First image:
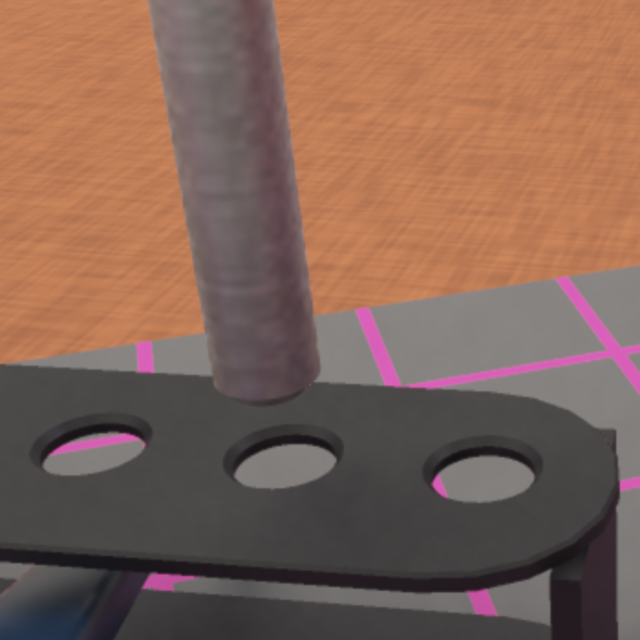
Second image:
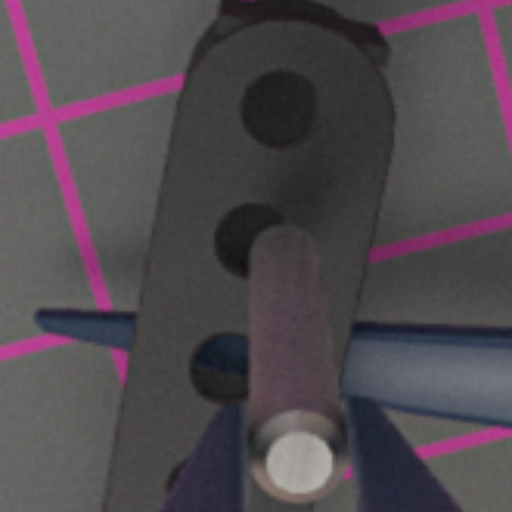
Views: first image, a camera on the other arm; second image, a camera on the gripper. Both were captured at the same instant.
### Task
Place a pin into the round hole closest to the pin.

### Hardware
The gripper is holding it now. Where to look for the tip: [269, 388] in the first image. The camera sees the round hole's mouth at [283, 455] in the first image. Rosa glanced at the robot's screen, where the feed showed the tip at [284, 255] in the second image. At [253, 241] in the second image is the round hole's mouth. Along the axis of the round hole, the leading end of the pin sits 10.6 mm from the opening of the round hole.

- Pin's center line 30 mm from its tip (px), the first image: [225, 92]
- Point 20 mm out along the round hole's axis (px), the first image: [258, 283]
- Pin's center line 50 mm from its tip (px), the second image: [291, 358]
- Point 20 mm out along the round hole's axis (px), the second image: [253, 275]
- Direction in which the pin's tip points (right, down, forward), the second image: [-0.08, -0.30, 0.95]
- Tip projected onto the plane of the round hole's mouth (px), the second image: [282, 238]
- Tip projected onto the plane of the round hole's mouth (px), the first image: [283, 478]
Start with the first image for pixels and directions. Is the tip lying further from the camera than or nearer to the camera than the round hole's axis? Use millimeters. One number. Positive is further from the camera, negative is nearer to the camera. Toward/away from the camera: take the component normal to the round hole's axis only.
-4.6
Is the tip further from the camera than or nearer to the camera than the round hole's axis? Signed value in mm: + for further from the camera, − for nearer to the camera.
-4.6
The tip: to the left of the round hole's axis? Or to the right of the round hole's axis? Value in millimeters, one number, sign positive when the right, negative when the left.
-0.4
